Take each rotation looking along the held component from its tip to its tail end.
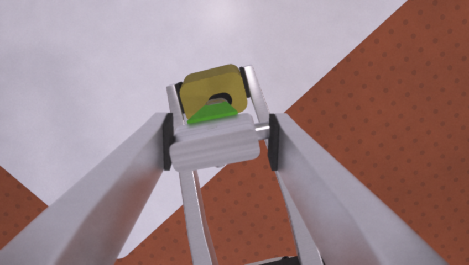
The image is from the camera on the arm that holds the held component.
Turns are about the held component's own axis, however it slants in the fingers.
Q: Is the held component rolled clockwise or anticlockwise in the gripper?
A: Clockwise
